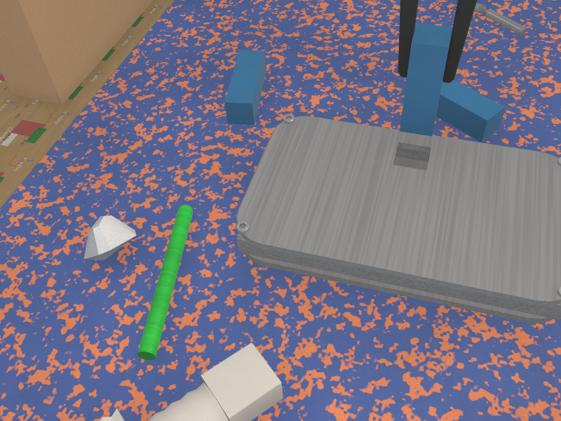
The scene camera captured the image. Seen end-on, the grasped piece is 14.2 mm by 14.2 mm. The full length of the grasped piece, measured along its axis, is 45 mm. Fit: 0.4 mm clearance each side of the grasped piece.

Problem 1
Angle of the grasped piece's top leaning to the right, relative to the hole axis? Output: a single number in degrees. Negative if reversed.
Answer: 0
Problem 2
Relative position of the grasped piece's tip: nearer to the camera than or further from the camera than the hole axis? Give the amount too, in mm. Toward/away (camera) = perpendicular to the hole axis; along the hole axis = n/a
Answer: 10 mm further
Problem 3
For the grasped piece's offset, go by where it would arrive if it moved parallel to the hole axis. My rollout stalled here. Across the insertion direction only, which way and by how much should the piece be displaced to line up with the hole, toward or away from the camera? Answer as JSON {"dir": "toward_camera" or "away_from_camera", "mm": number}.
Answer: {"dir": "toward_camera", "mm": 10}
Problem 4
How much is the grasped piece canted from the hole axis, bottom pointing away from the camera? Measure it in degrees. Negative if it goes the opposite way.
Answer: -1
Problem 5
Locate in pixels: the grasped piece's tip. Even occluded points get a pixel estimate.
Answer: (418, 123)
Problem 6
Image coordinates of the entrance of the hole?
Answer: (412, 155)
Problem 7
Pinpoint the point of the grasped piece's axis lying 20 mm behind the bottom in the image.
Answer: (423, 87)
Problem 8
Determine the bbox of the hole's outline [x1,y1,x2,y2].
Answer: [392, 142, 431, 170]
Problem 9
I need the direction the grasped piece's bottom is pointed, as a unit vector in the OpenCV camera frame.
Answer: [0.05, 0.66, 0.75]
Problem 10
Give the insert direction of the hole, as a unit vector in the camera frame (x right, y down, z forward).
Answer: [0.05, 0.65, 0.76]
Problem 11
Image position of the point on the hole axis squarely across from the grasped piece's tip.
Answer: (415, 138)
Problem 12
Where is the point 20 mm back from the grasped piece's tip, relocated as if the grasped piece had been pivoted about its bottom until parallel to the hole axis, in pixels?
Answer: (423, 87)
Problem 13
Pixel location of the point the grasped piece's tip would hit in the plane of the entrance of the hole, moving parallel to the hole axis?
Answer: (415, 140)
